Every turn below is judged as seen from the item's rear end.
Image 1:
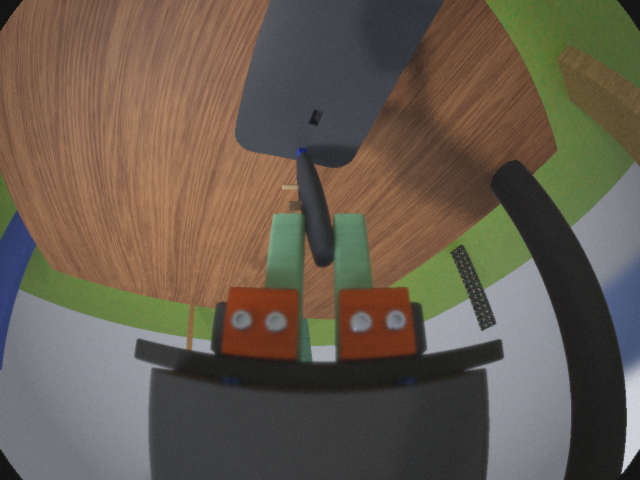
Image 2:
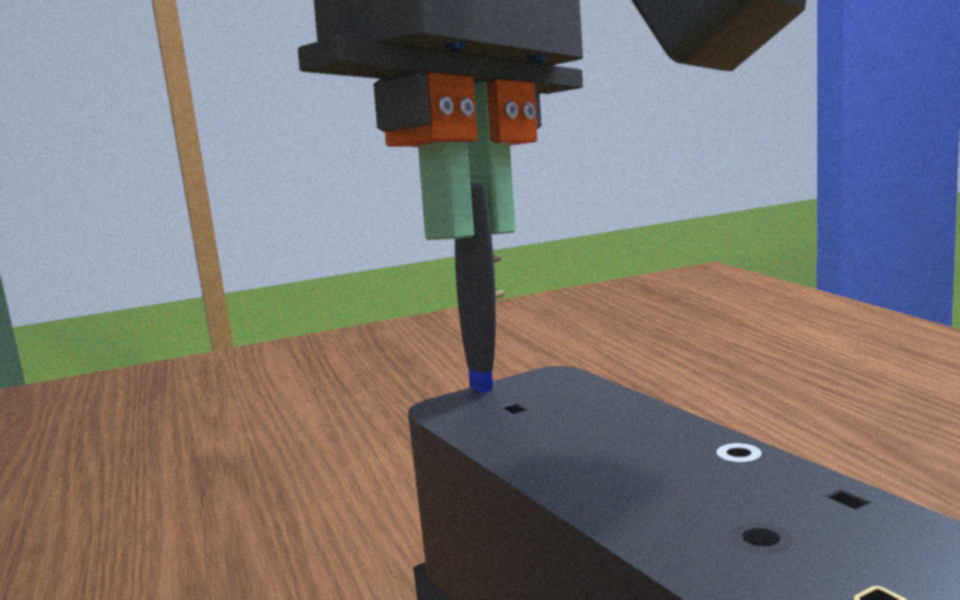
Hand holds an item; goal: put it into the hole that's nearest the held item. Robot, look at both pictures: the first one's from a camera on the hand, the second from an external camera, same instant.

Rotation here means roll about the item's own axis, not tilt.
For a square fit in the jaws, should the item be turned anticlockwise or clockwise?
anticlockwise
